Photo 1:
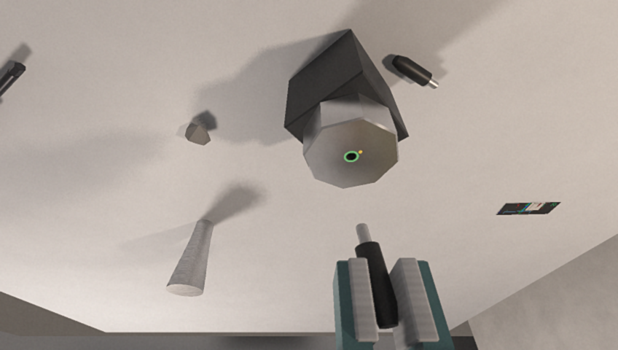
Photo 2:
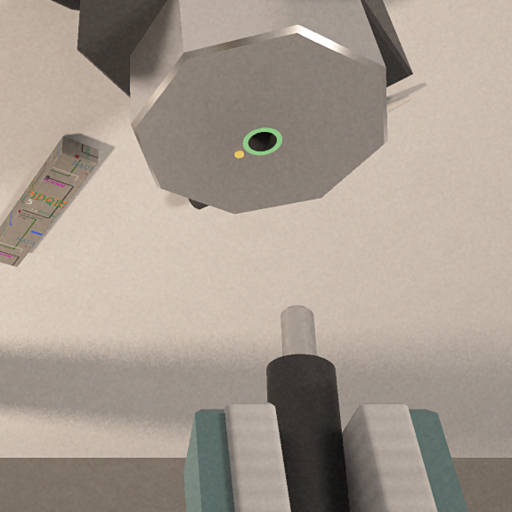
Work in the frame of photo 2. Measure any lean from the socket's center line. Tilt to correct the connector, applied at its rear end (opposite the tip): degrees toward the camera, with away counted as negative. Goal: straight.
-3°
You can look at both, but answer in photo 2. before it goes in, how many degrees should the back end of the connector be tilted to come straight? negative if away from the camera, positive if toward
-3°
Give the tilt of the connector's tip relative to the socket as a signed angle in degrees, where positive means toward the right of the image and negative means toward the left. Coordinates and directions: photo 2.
+6°
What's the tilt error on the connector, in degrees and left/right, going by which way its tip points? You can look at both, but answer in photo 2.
6° right
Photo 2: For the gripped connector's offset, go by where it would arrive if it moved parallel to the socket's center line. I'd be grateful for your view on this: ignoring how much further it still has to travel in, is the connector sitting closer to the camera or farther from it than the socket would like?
closer
